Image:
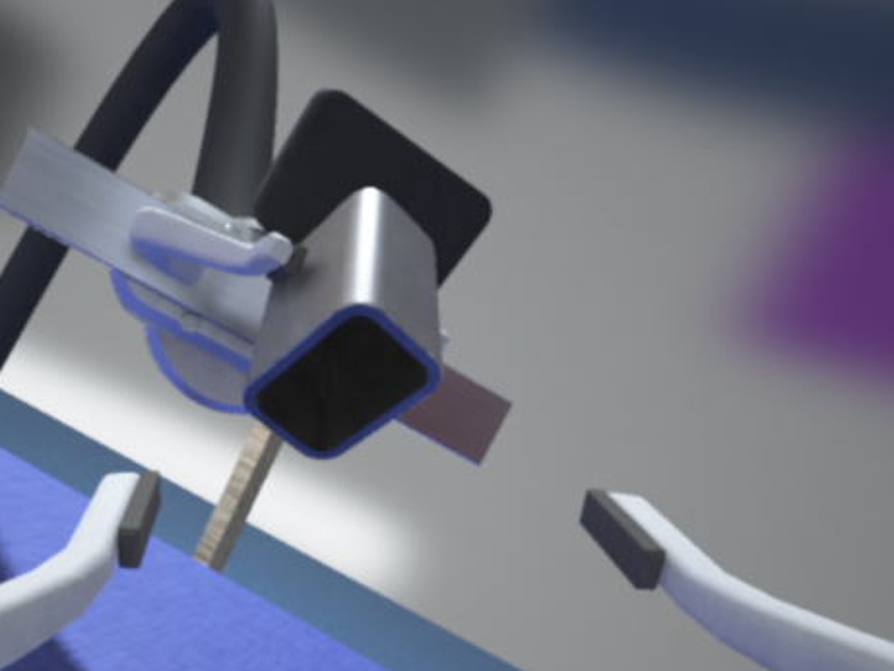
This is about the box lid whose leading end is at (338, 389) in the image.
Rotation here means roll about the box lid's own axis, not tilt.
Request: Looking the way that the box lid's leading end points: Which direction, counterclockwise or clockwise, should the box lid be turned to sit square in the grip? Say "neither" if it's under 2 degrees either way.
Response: Clockwise
